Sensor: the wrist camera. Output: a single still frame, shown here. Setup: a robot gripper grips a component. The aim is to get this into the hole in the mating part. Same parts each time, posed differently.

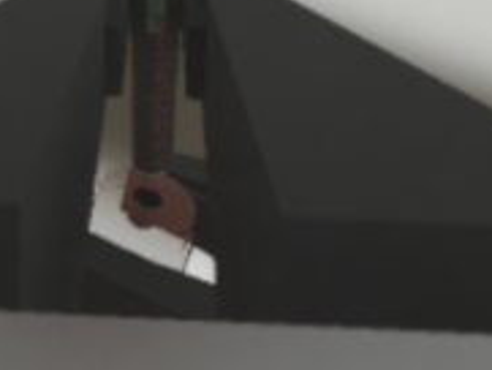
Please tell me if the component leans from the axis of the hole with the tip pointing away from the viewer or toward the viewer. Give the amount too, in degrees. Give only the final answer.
away, 11°
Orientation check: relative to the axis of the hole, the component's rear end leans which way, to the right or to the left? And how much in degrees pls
left, 12°
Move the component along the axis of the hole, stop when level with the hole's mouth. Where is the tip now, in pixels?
(145, 200)
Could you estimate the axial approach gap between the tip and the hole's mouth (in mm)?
4.5 mm

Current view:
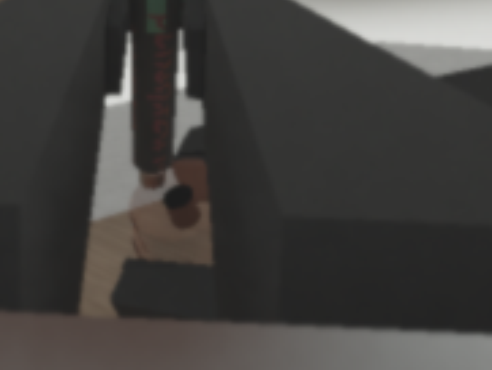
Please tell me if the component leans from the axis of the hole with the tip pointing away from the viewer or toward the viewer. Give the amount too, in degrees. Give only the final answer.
away, 6°
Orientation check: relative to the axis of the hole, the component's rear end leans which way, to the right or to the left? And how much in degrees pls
right, 18°
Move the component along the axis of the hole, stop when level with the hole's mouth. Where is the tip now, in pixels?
(154, 185)
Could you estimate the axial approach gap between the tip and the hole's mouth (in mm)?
1.4 mm

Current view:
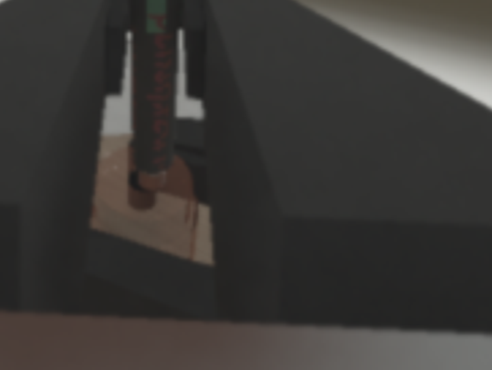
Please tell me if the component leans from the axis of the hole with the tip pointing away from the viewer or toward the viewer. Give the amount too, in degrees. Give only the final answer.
toward, 1°
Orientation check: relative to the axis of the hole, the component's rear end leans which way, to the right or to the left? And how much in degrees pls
left, 1°
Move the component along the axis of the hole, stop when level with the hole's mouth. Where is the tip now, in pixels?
(151, 189)
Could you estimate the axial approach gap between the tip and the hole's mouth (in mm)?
2.3 mm

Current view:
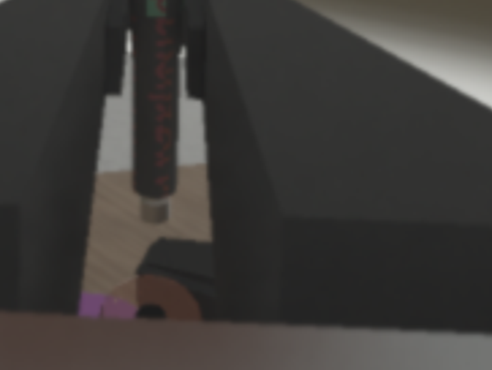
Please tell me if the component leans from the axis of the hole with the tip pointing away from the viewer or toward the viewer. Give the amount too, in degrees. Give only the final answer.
toward, 20°
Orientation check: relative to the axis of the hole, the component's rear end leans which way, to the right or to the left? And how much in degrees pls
left, 1°
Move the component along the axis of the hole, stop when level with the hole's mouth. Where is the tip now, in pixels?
(151, 317)
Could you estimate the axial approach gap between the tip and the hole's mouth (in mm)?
24.3 mm
